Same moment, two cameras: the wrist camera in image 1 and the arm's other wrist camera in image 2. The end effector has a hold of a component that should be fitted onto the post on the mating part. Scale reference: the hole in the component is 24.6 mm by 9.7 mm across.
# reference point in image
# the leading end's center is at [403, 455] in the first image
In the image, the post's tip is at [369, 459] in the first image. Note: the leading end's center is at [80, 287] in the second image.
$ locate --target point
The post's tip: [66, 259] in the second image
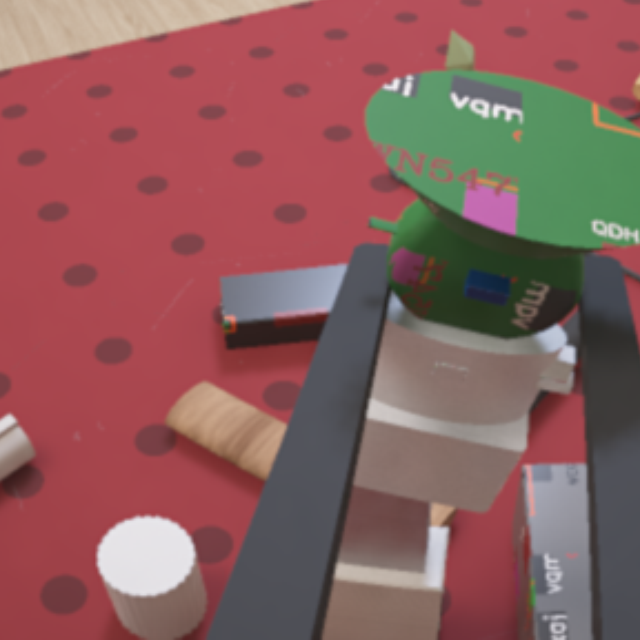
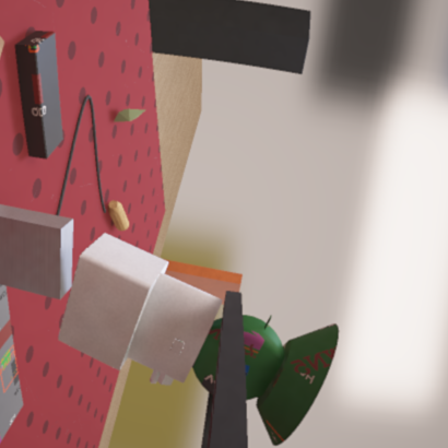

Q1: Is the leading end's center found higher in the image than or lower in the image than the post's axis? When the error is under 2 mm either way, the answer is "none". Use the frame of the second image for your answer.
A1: Lower
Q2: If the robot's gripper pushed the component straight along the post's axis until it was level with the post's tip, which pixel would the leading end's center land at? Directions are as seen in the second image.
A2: [62, 282]
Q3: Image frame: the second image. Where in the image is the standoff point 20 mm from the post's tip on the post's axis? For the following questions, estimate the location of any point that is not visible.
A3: [127, 272]
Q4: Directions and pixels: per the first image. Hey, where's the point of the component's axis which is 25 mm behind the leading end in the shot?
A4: [438, 376]
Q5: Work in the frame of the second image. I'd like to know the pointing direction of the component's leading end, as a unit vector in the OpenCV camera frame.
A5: [-0.91, -0.40, 0.11]
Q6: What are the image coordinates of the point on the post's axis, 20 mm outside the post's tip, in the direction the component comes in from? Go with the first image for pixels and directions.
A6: [368, 390]
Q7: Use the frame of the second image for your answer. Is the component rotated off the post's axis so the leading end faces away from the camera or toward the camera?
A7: Toward
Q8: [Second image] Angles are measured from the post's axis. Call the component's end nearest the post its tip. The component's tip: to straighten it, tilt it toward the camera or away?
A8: Away, by 3°.
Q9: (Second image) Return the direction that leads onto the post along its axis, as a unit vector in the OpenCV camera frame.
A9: [-0.98, -0.18, 0.12]
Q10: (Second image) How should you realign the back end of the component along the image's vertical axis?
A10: Tilt it up
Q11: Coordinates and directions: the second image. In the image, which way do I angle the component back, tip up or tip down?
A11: Tip down
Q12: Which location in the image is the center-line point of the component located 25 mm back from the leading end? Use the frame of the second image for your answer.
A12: [153, 322]
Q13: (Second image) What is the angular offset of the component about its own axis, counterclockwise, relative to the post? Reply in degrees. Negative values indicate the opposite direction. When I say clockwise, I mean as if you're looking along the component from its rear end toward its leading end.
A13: 1
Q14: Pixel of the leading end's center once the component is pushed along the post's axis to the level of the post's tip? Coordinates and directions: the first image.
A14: [403, 474]
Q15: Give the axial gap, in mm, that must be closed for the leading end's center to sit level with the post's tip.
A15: 6 mm
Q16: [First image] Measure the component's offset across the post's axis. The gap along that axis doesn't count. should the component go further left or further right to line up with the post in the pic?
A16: further left
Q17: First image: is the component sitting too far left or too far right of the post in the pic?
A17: too far right
